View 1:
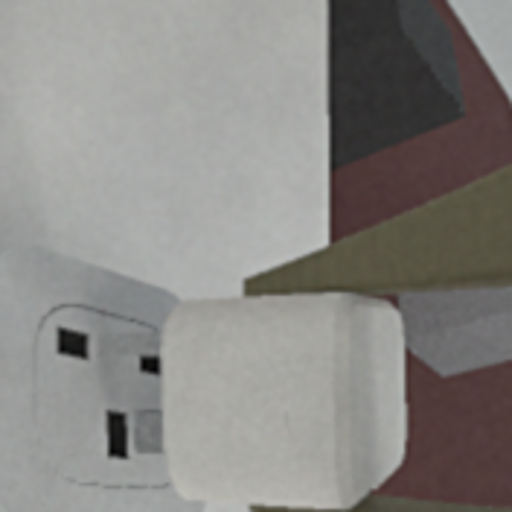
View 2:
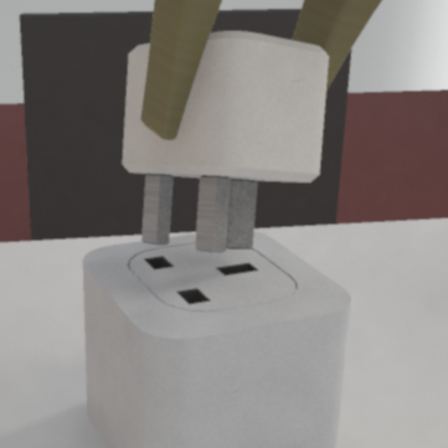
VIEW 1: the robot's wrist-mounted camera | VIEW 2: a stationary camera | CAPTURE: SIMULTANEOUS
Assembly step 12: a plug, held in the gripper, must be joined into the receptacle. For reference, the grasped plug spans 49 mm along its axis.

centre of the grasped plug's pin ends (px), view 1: (138, 393)
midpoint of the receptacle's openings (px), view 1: (115, 398)
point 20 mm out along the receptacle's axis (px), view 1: (187, 377)
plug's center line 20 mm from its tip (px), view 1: (230, 394)
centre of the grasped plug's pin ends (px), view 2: (212, 248)
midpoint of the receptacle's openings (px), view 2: (210, 273)
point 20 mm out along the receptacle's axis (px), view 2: (212, 197)
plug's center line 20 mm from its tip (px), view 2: (217, 166)
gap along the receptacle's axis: 7 mm
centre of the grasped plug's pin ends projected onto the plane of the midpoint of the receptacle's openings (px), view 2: (211, 273)
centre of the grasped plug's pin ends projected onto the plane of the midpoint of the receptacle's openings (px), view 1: (115, 399)

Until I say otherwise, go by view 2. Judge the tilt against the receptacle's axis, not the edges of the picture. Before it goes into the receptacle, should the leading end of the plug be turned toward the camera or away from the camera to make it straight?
away

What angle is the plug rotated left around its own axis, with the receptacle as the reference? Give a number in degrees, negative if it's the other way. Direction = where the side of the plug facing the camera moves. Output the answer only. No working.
-13.1

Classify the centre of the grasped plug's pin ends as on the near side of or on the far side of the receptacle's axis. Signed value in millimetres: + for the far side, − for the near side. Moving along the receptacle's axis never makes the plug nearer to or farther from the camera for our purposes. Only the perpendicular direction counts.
0
